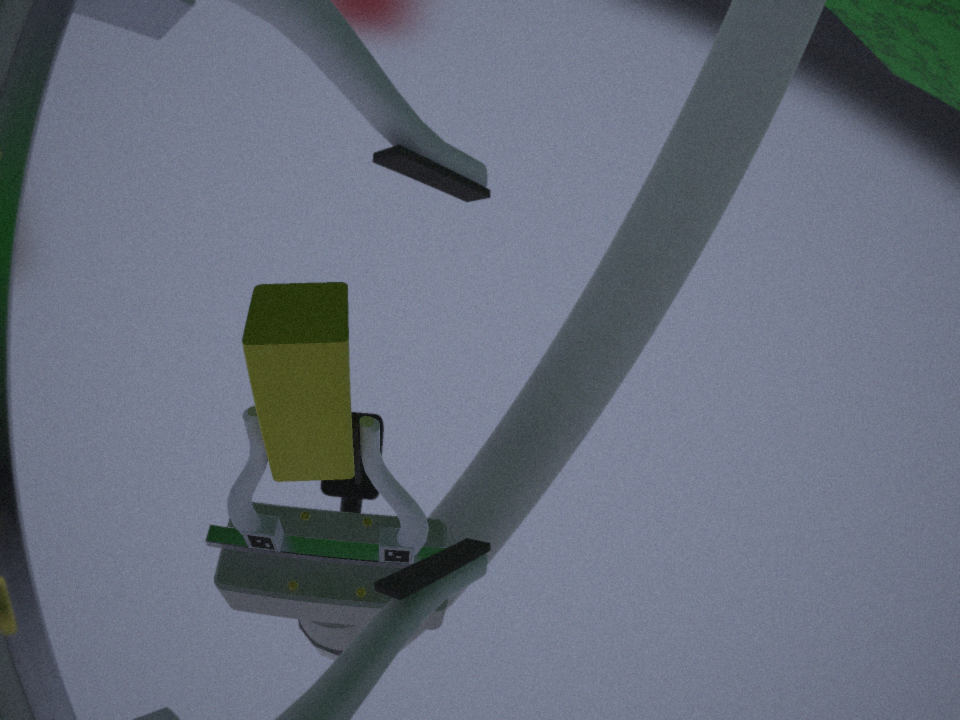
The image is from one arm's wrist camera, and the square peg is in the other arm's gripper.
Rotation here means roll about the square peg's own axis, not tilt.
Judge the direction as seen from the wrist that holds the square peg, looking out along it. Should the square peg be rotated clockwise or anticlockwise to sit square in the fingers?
Anticlockwise
